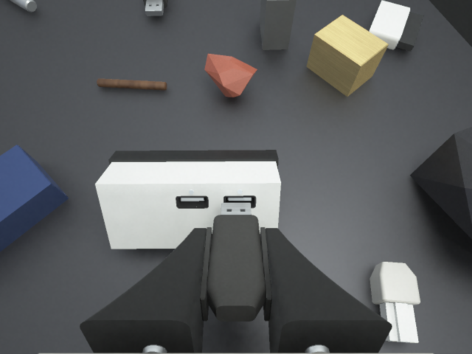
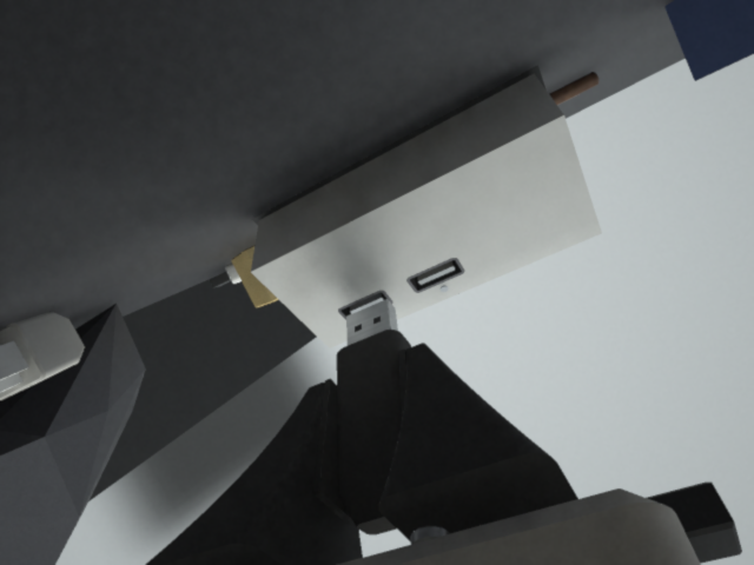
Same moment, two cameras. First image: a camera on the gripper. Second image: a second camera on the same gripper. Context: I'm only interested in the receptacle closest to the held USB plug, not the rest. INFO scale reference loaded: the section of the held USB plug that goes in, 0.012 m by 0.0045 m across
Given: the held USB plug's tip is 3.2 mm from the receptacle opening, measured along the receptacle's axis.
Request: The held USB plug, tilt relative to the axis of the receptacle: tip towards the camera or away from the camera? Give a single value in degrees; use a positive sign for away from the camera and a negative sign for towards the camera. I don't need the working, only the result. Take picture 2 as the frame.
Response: 0
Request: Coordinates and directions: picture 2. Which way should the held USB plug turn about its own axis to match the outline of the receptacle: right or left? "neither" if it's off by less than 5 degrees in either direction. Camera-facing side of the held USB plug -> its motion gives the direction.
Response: neither
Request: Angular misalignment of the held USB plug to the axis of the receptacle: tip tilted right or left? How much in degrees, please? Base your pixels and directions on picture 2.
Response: 0 degrees
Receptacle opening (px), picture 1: x=239, y=202
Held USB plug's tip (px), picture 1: x=236, y=206
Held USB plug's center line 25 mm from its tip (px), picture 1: x=236, y=247
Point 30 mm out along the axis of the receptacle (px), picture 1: x=240, y=250
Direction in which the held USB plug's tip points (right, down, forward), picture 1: [0.00, -0.48, 0.88]
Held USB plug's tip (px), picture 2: x=370, y=312
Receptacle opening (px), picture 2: x=365, y=306
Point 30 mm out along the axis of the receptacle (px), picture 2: x=372, y=406
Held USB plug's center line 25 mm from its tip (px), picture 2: x=377, y=396
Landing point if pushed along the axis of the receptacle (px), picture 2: x=369, y=303
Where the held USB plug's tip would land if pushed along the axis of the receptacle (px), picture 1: x=236, y=202
